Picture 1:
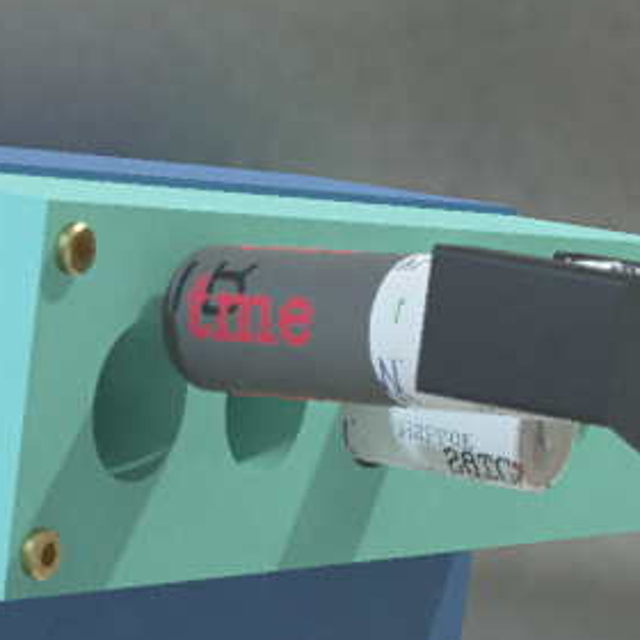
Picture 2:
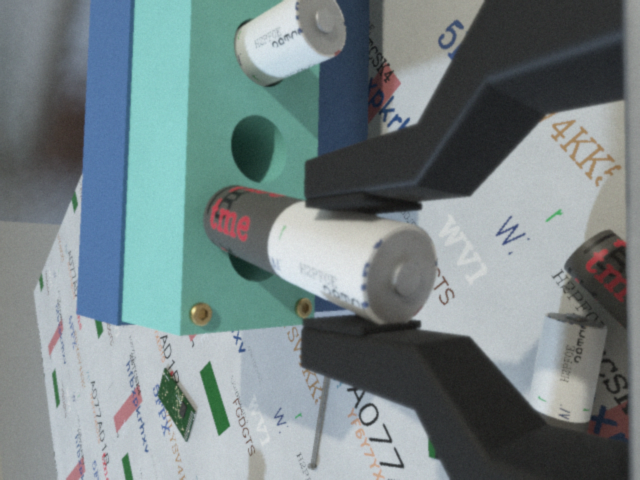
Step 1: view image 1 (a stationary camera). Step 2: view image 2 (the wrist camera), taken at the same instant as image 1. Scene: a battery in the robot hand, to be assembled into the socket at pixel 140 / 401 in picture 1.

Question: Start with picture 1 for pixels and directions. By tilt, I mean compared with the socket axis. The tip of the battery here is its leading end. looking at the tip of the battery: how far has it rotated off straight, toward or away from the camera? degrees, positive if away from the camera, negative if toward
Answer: +13°
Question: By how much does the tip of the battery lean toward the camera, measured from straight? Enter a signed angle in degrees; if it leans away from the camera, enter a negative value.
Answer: -13°
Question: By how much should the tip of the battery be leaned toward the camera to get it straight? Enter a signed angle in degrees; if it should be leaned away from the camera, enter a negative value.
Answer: 13°
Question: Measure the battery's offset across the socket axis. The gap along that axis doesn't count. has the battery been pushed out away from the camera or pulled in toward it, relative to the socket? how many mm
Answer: pushed out away from the camera, 6.6 mm
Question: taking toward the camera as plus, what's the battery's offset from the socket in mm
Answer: -6.6 mm
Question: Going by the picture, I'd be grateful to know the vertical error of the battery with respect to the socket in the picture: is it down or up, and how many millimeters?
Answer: Up, 11.7 mm
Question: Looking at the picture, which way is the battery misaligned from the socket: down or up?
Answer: Up
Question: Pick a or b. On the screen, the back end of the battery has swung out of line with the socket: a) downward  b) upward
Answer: b
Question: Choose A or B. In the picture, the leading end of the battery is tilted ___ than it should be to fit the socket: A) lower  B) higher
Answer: A
